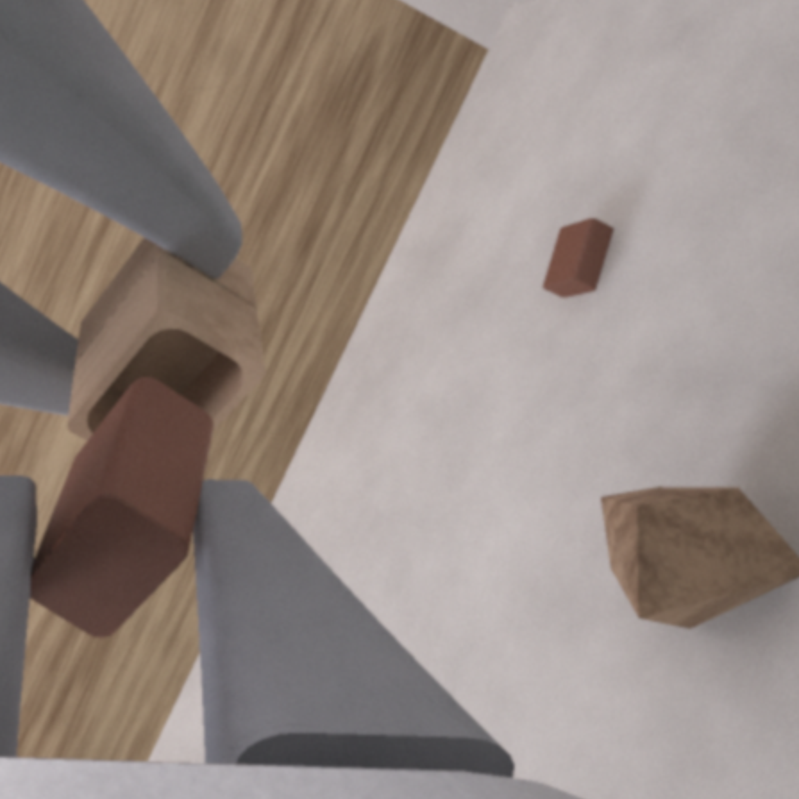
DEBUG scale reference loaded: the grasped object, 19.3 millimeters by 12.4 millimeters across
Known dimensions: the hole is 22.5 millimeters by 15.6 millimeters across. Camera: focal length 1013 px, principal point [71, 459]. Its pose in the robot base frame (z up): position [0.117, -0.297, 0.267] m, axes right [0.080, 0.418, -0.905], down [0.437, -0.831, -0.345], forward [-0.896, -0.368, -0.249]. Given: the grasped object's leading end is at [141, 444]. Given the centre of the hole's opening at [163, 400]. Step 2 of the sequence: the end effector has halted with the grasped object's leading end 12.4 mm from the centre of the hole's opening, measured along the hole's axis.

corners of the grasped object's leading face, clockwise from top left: [142, 369], [221, 421], [140, 513], [66, 466]
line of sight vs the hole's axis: 36°
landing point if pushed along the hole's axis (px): [143, 391]

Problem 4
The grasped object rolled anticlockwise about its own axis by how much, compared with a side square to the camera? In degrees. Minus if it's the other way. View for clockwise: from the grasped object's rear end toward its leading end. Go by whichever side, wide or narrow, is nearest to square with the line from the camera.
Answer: -19

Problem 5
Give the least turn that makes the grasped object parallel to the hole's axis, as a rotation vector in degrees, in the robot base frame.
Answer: [3, 9, -1]

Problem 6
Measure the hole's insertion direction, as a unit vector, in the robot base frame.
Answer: [-0.96, 0.27, -0.04]

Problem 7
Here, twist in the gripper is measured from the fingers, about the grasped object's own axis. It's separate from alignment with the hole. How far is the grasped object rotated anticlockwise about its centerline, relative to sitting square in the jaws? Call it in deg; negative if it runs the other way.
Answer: -32

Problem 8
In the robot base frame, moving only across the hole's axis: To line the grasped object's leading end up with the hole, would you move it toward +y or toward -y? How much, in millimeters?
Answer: -y, 0.1 mm

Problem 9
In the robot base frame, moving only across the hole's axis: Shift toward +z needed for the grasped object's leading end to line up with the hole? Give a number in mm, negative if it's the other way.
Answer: -3.3

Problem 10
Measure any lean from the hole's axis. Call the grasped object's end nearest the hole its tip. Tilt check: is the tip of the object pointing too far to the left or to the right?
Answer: right

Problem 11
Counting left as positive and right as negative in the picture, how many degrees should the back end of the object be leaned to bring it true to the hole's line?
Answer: -8°

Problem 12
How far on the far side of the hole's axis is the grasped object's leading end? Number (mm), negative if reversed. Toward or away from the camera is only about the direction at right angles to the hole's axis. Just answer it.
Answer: -1.6

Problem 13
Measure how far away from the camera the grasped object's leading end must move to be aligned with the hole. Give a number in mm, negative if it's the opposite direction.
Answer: 1.6

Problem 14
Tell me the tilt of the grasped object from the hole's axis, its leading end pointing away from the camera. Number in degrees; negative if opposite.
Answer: 6

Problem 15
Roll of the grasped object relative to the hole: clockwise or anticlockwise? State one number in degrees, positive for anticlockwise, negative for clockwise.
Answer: 2

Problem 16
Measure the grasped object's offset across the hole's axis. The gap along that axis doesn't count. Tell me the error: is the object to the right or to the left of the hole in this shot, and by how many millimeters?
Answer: To the left, 2.9 millimeters

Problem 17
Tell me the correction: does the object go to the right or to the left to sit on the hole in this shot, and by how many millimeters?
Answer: To the right, 2.9 millimeters

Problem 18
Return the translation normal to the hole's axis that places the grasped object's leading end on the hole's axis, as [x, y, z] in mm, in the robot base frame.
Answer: [0.1, -0.1, -3.3]
